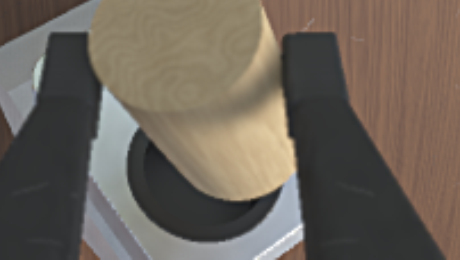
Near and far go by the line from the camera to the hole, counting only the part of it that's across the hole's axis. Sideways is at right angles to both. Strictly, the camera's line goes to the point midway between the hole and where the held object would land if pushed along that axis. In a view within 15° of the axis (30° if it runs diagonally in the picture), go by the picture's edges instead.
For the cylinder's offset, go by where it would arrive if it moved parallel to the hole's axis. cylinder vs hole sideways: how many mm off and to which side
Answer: 2.9 mm, right
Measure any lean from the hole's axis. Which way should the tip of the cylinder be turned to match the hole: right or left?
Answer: Left
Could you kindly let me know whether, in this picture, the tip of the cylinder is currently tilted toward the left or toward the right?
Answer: The tip is tilted toward the right.
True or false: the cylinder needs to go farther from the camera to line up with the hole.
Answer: True
